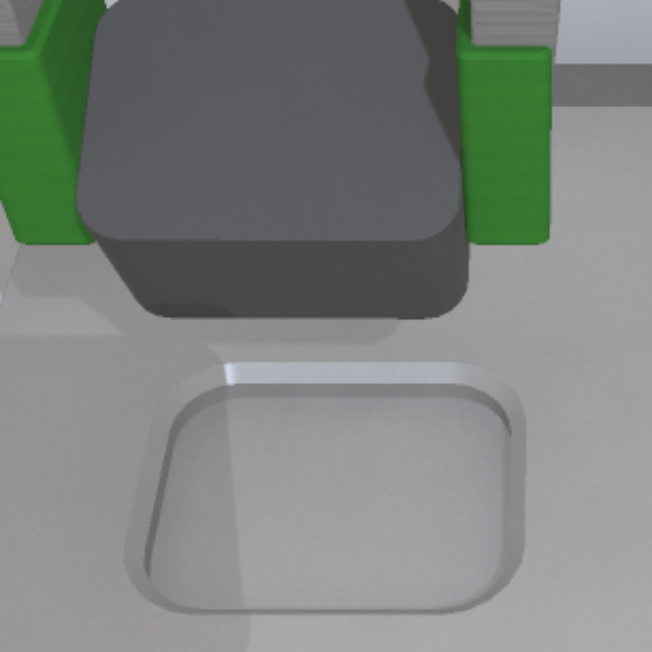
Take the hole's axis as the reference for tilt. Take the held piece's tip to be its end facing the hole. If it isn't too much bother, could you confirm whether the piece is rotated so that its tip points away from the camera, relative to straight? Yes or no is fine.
Yes
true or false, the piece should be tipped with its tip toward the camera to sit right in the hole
true
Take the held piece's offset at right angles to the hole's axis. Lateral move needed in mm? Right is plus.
-2.8 mm
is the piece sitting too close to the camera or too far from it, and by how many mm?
too far from the camera, 14.6 mm
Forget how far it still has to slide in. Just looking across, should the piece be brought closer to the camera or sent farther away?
closer
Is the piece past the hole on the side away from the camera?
Yes
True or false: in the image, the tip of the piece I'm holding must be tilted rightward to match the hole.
False
